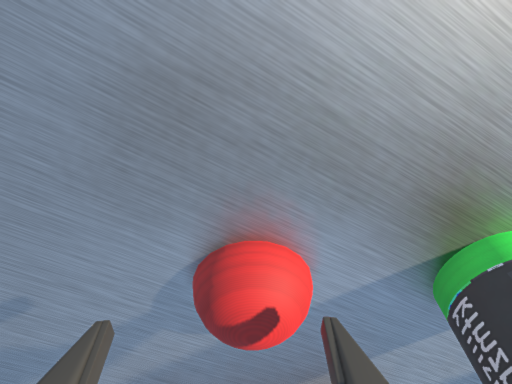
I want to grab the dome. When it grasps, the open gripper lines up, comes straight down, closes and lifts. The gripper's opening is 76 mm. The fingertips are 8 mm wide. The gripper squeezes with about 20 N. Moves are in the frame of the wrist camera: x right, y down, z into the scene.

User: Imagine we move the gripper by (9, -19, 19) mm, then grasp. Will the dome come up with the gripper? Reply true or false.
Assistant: false

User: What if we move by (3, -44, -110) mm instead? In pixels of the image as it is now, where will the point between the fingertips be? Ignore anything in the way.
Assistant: (18, 285)

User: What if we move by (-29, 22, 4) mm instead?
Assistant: (141, 377)

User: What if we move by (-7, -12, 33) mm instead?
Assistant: (210, 271)
